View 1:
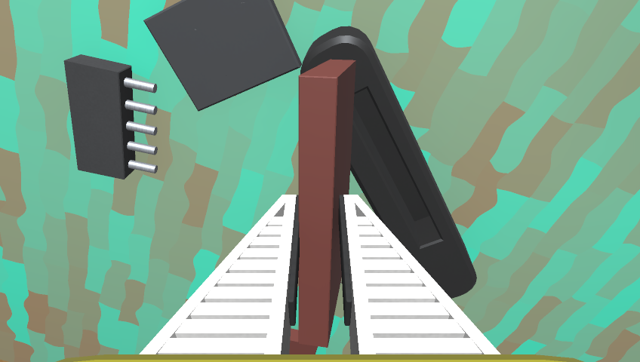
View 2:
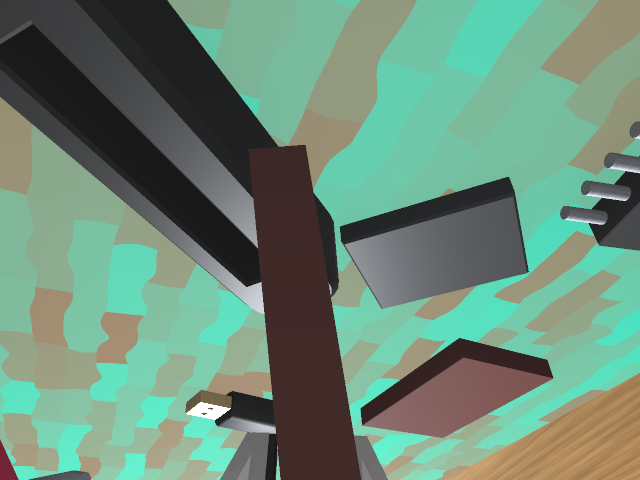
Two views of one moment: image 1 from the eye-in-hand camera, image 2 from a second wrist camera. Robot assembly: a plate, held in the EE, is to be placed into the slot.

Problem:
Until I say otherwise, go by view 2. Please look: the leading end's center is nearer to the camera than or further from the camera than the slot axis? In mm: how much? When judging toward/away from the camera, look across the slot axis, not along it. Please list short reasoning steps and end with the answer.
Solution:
View 2: leading end at [280, 264], slot at [166, 187]
View 1: leading end at [338, 166], slot at [396, 176]
Let g be the gap along the axis, d the offset away from view 2's camera, and s the offset to the right in view 2
s ≈ 19.8 mm
In view 2 it looks 9.0 mm out along the axis: 0.73 g + 0.68 d - 0.1 s = 9.0
In view 1 it looks -6.2 mm out along the axis: 0.5 g - 0.79 d - 0.36 s = -6.2
Solving: g = 10.2 mm, d = 5.2 mm
So: 5.2 mm further
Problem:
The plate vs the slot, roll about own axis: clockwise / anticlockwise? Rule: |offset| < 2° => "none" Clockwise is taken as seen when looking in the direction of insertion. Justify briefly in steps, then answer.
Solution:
Across its leading end, its midline runs from [259, 266] to [300, 262]
Matched to the slot, that would run from [262, 270] to [298, 257]
So it's rolled about 29° clockwise
So: clockwise
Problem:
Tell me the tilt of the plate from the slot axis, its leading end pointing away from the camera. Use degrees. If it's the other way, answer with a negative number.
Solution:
-8
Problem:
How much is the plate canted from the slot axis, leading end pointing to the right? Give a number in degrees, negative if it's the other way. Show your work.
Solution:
Leading end at [280, 264]
30 mm back along its center line: [302, 450]
If it were straight, that would be at [281, 443]
The difference has a component of 25.8 px to the right
At about 7.2 px/mm, that's 25.8 / 7.2 = 3.6 mm
Its tail end leans asin(3.6 / 30) = 7° that way, so its leading end points to the left
So: -7
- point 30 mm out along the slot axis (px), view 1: [408, 233]
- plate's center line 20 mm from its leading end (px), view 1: [328, 193]
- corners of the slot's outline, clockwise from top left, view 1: [342, 100], [366, 88], [441, 239], [420, 247]
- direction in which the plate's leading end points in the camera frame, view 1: [0.17, -0.36, 0.92]
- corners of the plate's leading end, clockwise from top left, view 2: [248, 147], [305, 143], [298, 328], [266, 332]
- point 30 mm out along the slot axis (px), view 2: [137, 350]
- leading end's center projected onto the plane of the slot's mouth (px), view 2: [280, 219]
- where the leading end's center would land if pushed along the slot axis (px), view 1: [339, 151]
